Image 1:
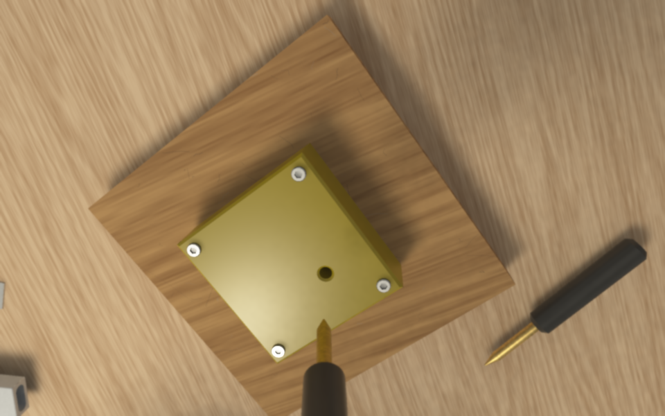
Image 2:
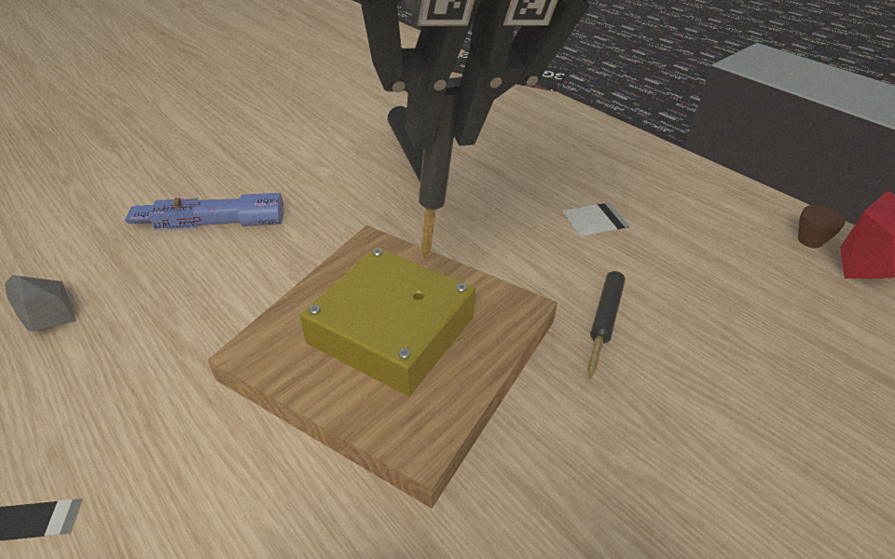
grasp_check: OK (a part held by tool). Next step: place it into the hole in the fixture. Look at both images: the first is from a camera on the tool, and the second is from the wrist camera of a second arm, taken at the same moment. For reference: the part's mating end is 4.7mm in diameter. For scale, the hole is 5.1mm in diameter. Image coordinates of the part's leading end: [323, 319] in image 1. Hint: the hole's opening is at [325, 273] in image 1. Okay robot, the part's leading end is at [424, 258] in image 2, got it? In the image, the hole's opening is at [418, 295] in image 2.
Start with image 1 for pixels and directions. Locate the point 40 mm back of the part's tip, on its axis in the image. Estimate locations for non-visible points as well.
[324, 398]

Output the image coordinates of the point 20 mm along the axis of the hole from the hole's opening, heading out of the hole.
[319, 297]

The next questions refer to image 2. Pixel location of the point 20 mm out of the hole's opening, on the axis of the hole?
[417, 266]

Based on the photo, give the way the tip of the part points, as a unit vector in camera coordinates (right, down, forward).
[-0.12, 0.75, 0.65]

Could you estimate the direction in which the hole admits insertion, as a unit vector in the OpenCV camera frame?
[-0.02, 0.73, 0.68]

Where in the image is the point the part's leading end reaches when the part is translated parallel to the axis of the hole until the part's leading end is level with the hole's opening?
[425, 299]

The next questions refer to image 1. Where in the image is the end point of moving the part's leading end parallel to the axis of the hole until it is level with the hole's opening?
[331, 284]

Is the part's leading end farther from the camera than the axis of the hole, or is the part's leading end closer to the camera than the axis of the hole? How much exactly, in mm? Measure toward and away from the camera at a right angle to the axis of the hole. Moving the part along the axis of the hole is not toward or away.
farther, 3.8 mm

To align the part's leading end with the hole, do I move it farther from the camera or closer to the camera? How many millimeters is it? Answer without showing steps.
closer, 3.8 mm

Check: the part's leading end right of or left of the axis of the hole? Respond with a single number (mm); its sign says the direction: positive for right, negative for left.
3.2

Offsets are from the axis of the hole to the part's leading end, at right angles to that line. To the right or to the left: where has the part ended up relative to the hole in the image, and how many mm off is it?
To the right, 3.2 mm

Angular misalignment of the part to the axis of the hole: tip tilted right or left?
left
